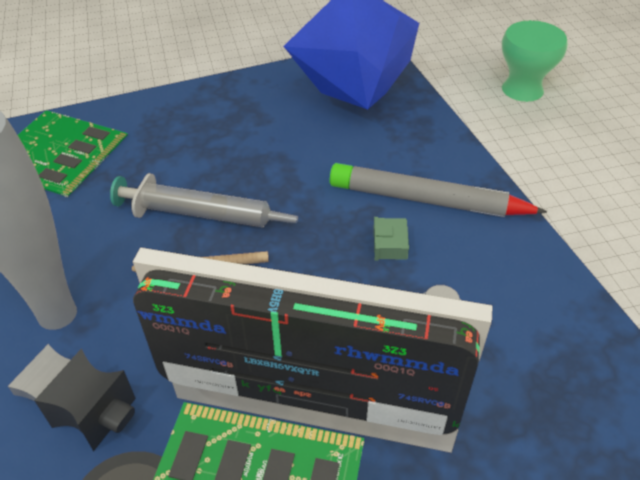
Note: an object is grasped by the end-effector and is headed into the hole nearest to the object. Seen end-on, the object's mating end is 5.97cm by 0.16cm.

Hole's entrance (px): [289, 360]
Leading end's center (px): [272, 420]
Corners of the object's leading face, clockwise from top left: [186, 402], [361, 437], [361, 439], [187, 404]
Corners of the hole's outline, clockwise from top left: [204, 342], [377, 374], [377, 379], [206, 347]
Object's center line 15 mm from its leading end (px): [259, 464]
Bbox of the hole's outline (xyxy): [204, 342, 377, 379]
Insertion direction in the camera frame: [0.21, -0.72, 0.66]
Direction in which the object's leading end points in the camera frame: [0.21, -0.72, 0.66]
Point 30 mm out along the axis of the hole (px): [266, 440]
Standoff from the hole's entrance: 23.1 mm
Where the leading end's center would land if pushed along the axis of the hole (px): [290, 360]
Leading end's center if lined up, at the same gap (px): [272, 420]
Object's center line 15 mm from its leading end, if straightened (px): [259, 464]

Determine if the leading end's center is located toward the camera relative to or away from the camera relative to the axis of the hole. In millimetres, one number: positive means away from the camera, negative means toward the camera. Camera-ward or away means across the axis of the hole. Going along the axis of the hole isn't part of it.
-0.2

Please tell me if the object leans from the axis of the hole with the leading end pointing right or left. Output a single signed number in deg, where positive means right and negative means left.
0
